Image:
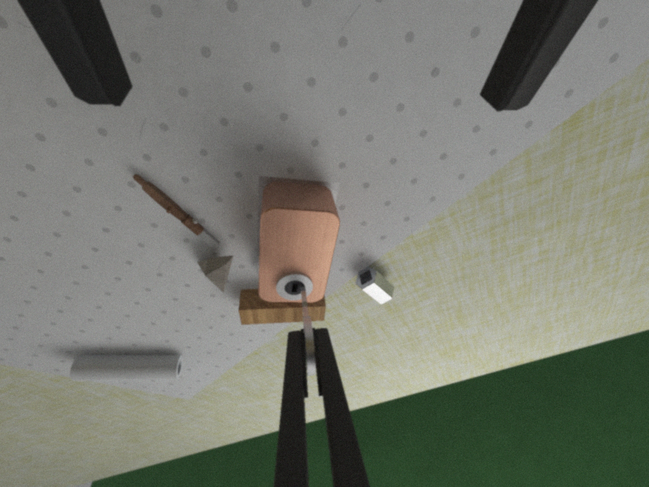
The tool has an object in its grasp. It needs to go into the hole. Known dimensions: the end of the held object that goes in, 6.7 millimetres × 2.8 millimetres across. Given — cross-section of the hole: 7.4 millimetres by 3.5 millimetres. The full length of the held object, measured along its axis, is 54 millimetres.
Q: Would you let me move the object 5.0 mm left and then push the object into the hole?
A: No. Twist the object 8.1° clockwise, as seen from its back end. Then make that move, and push it straight in.
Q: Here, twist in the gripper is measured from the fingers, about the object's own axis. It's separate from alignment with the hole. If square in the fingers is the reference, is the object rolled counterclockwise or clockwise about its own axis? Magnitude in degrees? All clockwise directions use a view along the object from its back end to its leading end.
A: Can't tell exactly from this view: somewhere between 10.0° clockwise and 20.0° counterclockwise. I'd look again from closer, or from another side.
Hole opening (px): (294, 287)
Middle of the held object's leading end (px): (302, 287)
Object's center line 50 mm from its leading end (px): (310, 362)
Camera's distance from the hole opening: 18.7 cm
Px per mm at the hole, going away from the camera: 1.1
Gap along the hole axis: 0.2 mm
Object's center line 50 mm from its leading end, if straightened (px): (309, 362)
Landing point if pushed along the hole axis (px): (302, 287)
